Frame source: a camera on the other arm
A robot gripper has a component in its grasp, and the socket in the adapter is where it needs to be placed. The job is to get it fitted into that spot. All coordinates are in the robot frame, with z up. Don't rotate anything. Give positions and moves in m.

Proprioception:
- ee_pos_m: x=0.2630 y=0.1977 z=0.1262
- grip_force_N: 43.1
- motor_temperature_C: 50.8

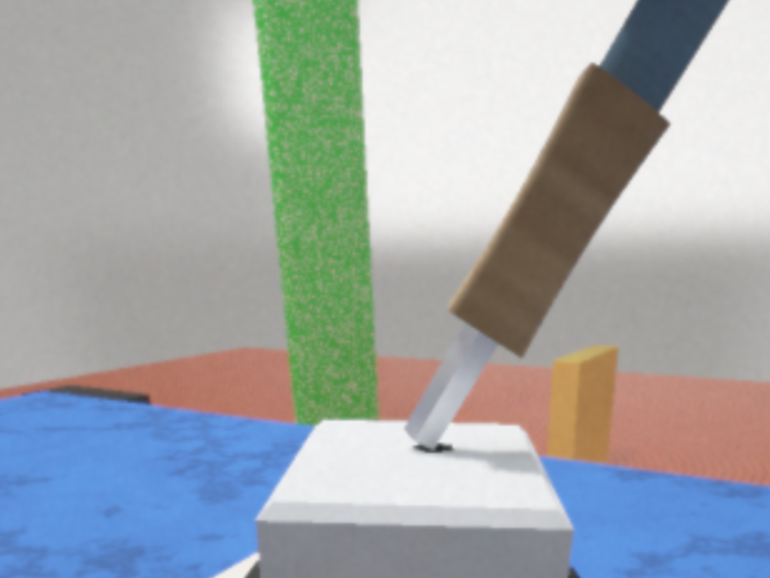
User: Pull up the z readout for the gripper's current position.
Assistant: 0.1262 m
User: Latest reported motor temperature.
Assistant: 50.8 C
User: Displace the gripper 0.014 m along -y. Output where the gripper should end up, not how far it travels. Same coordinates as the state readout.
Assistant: x=0.2630 y=0.1837 z=0.1262
